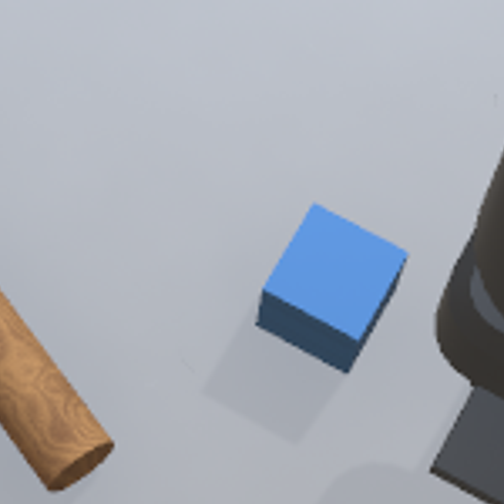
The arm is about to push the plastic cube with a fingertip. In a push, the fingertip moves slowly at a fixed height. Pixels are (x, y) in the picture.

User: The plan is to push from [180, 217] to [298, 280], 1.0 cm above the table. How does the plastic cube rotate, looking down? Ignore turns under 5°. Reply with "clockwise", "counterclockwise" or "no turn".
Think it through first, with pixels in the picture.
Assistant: In the picture, it goes mostly right.
The center of mass is at [330, 289]. Projected to the push's height, it's at [328, 296].
The push's line passes through the center of mass.
Pushing right, through the center of mass, slides it with almost no turn.
Answer: no turn
